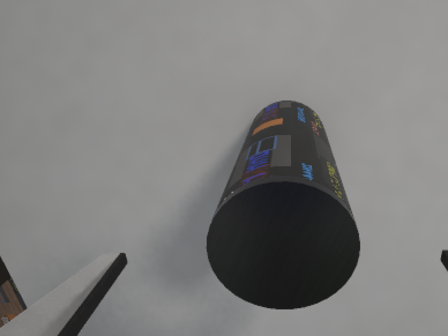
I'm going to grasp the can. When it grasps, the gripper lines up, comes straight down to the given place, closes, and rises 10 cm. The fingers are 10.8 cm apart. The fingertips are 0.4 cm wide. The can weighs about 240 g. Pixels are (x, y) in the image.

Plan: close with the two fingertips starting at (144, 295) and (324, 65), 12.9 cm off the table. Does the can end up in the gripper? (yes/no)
no
